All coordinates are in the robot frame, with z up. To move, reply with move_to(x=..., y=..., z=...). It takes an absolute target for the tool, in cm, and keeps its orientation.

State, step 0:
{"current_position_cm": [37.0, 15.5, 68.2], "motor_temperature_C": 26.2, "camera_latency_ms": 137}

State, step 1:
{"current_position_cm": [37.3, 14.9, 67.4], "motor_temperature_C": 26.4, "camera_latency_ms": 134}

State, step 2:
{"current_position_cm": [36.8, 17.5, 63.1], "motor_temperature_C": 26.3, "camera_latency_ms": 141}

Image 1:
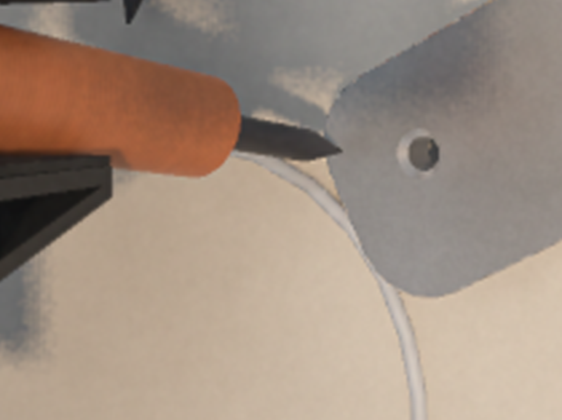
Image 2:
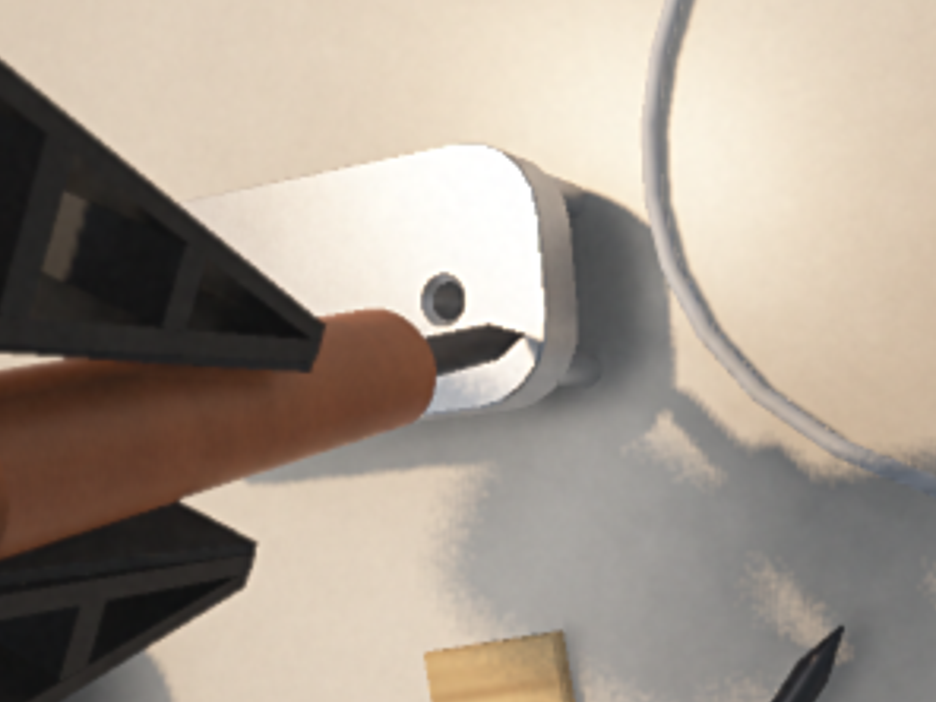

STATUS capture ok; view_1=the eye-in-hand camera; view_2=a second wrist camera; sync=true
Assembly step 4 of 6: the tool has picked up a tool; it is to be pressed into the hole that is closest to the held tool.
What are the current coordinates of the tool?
[36.8, 17.5, 63.1]

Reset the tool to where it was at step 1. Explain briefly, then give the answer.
Now at [36.8, 17.5, 63.1]
Move by [0.5, -2.6, 4.3]
x: 36.8 + 0.5 = 37.3
y: 17.5 - 2.6 = 14.9
z: 63.1 + 4.3 = 67.4
Answer: move_to(x=37.3, y=14.9, z=67.4)

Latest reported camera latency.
141 ms
